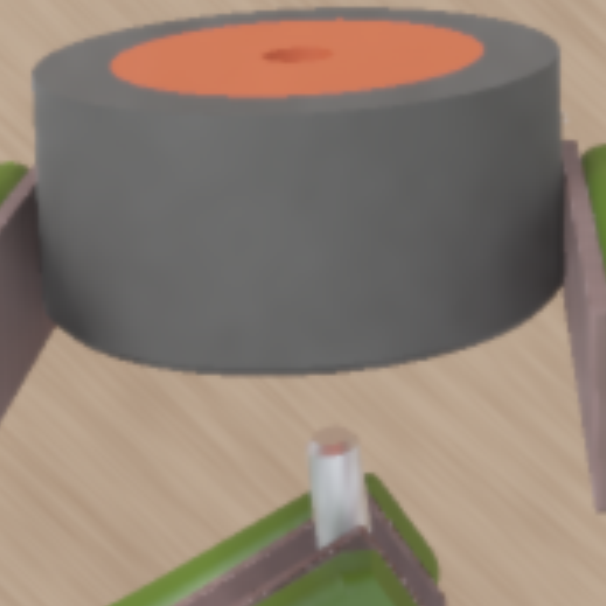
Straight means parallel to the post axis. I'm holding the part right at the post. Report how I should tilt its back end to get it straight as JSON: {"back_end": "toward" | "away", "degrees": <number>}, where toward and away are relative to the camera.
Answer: {"back_end": "toward", "degrees": 6}

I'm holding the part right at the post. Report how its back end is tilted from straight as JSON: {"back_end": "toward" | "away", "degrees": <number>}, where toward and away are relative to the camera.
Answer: {"back_end": "away", "degrees": 6}

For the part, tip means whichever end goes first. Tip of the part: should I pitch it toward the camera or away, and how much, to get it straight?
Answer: Away, 6°

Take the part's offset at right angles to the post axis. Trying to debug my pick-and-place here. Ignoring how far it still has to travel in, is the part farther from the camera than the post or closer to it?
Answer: Closer

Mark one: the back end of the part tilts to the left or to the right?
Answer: right

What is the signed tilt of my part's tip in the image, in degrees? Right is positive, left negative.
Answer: -5°
